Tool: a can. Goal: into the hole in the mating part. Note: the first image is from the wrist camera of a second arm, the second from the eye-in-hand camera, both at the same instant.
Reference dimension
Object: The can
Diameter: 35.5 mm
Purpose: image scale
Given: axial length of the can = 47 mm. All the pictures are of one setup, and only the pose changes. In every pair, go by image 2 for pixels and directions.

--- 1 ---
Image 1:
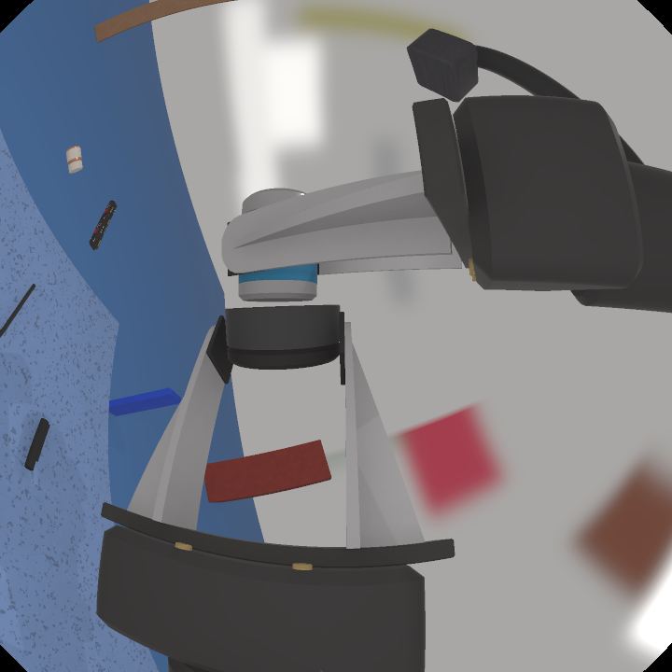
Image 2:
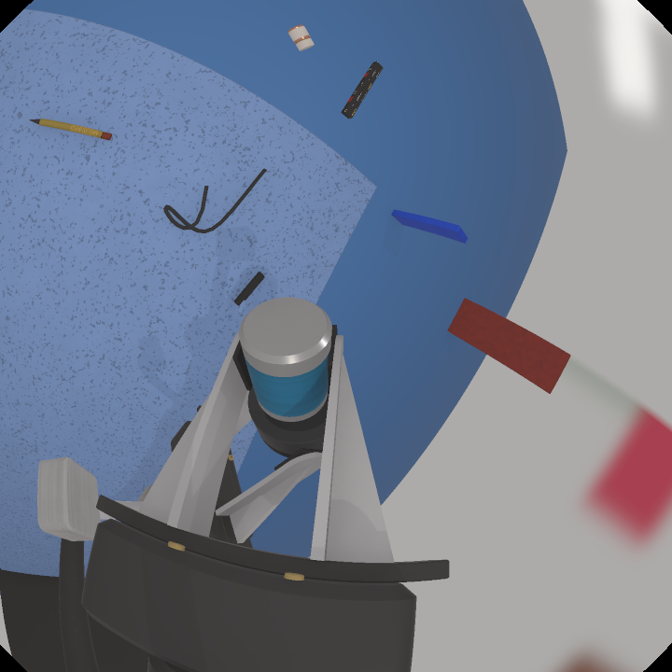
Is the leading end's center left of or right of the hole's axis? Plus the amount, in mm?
left, 2.8 mm
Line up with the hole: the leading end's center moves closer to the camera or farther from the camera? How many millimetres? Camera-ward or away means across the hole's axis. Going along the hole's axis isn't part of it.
closer, 1.1 mm
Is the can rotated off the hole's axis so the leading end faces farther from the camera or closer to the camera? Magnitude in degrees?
farther, 0.8°
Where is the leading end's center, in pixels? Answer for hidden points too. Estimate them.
(292, 391)
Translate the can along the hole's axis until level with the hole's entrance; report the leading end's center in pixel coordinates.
(292, 394)

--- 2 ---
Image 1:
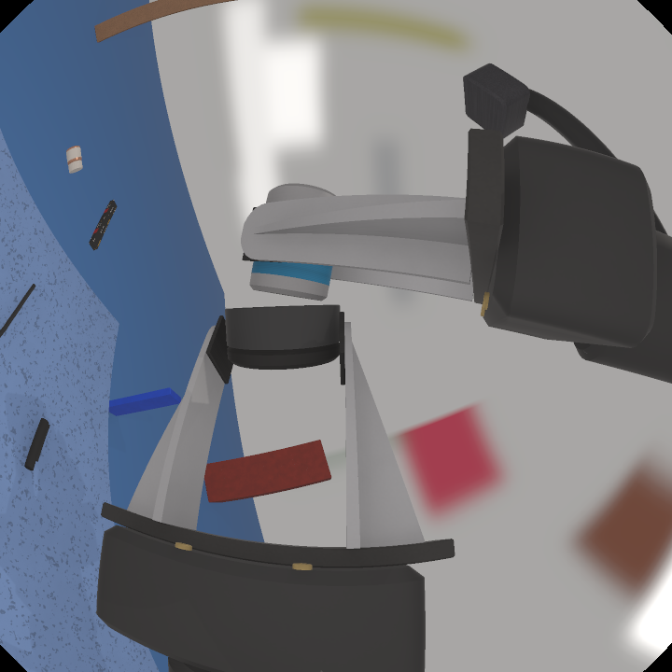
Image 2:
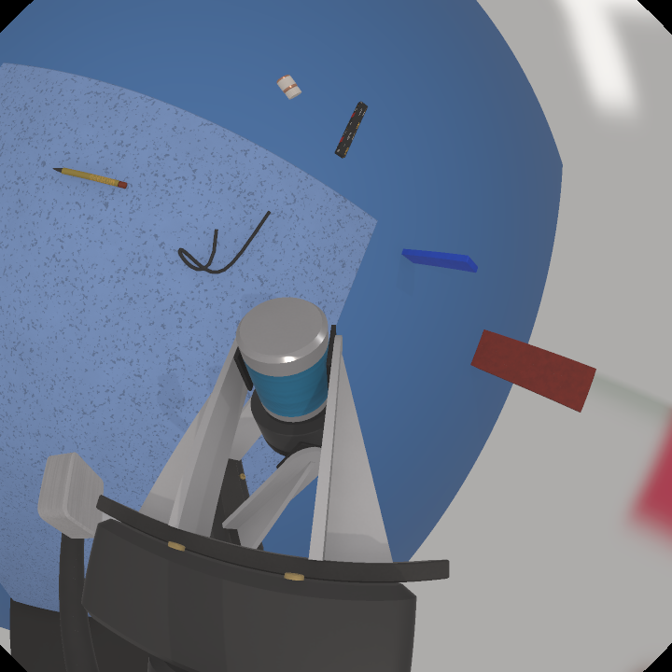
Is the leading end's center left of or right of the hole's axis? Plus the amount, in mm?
left, 1.4 mm
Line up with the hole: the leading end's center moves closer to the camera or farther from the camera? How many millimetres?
farther, 3.0 mm
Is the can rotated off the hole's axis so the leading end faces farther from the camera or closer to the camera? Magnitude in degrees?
farther, 10.9°
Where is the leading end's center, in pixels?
(295, 392)
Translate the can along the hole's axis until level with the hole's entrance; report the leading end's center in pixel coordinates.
(297, 398)

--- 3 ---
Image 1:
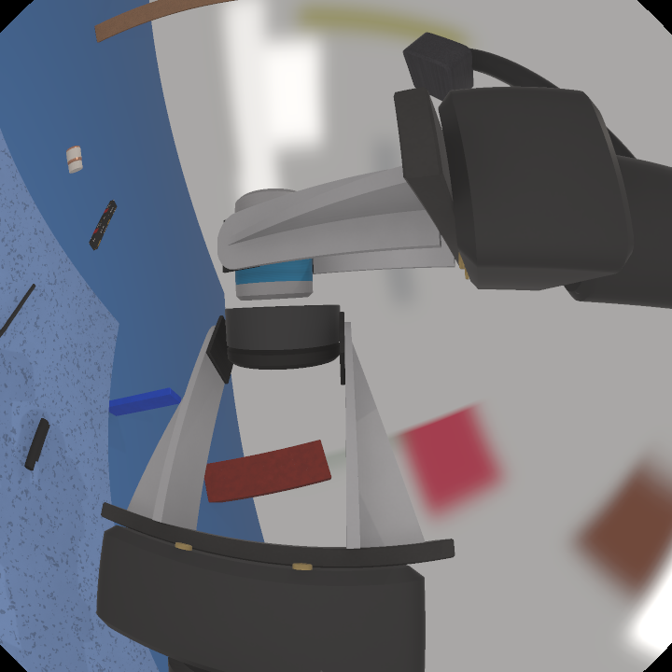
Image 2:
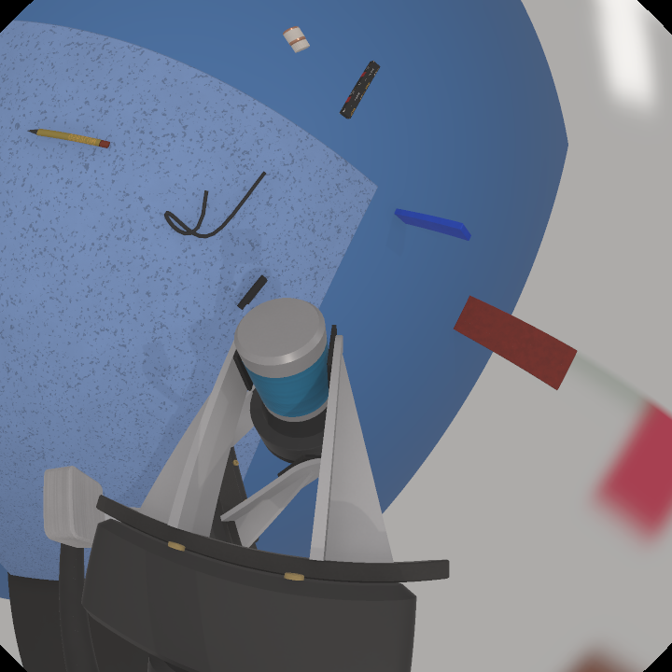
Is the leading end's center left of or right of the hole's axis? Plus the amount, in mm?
left, 0.1 mm
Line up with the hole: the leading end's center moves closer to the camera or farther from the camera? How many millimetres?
closer, 3.6 mm
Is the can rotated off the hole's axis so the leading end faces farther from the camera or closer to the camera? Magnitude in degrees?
0.0°
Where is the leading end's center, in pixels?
(297, 391)
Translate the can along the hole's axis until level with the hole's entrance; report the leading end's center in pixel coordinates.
(298, 395)

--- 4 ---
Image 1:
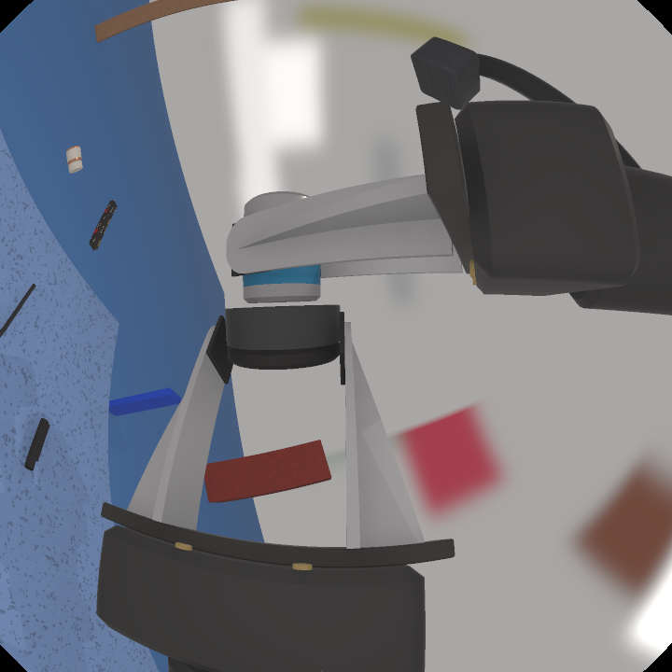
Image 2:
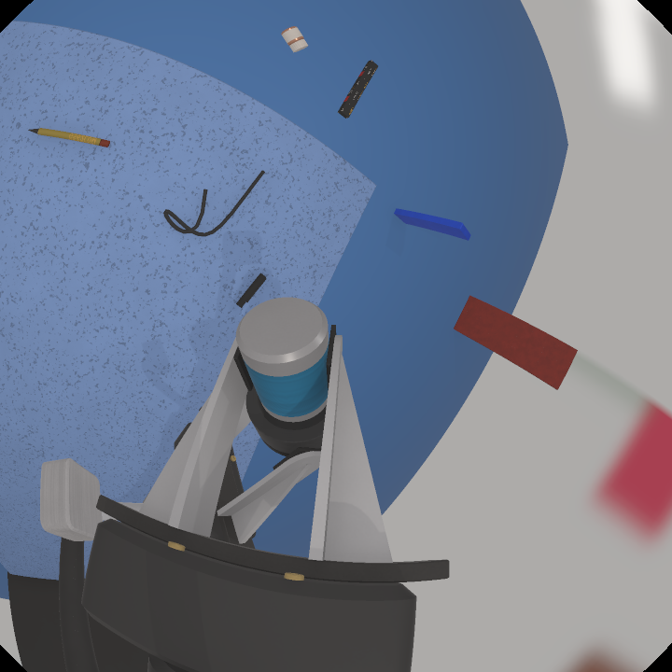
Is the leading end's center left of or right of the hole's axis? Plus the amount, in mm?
0.0 mm
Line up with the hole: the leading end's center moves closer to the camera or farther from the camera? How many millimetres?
0.0 mm
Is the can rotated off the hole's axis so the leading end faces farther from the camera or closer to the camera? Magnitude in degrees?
0.0°
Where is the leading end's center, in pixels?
(295, 392)
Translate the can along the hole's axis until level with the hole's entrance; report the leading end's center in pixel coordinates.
(296, 394)

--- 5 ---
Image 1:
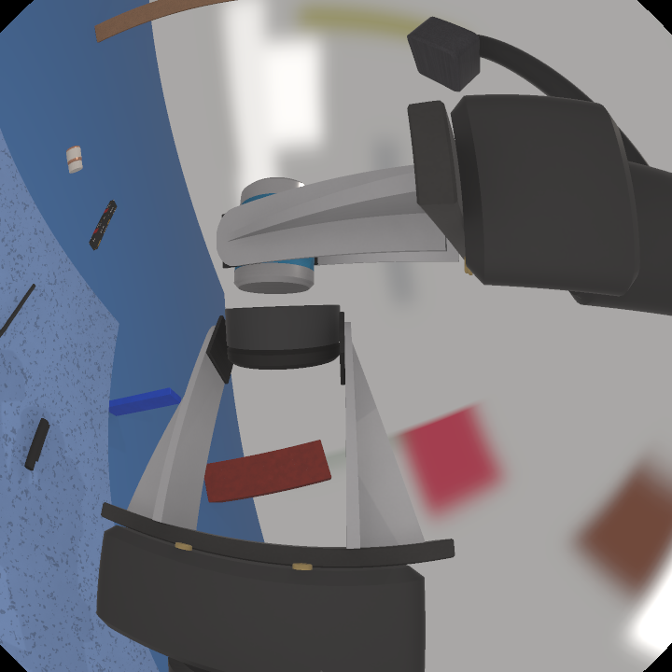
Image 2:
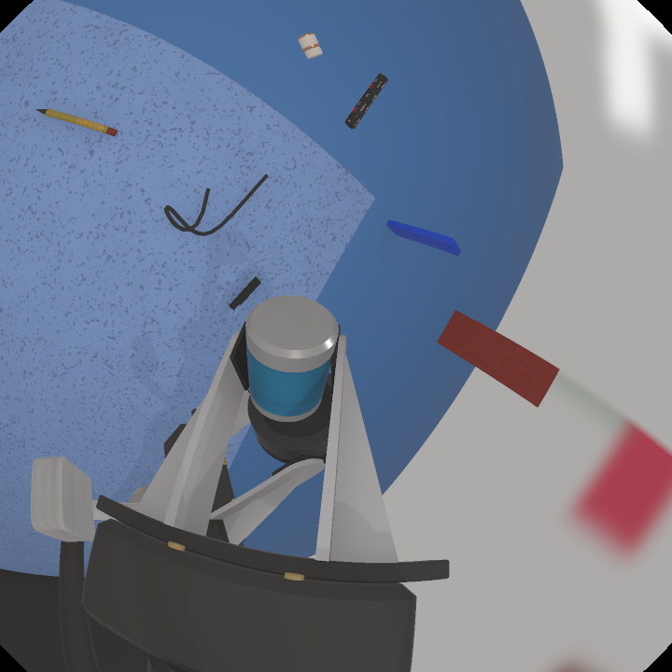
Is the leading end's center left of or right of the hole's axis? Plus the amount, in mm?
left, 5.5 mm
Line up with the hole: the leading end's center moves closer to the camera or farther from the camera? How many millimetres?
closer, 1.4 mm
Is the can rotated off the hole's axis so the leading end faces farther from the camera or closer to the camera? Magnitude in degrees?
closer, 0.7°
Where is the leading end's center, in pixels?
(286, 392)
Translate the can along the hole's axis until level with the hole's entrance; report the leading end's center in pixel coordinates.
(287, 401)
